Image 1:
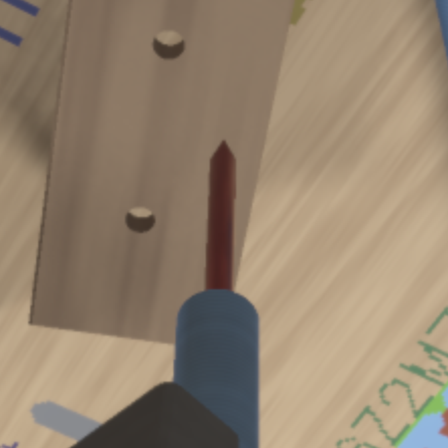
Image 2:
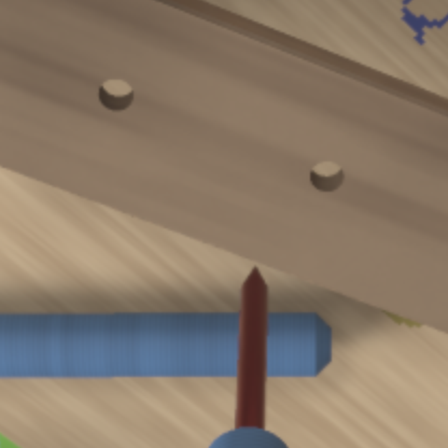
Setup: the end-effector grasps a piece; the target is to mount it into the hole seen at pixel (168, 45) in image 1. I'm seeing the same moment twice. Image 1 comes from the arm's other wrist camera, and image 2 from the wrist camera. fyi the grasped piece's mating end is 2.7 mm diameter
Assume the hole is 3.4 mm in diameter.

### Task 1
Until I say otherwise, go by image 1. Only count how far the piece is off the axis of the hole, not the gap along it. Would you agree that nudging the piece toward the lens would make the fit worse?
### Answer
No
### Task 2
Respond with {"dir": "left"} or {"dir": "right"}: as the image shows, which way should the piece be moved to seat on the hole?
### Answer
{"dir": "left"}
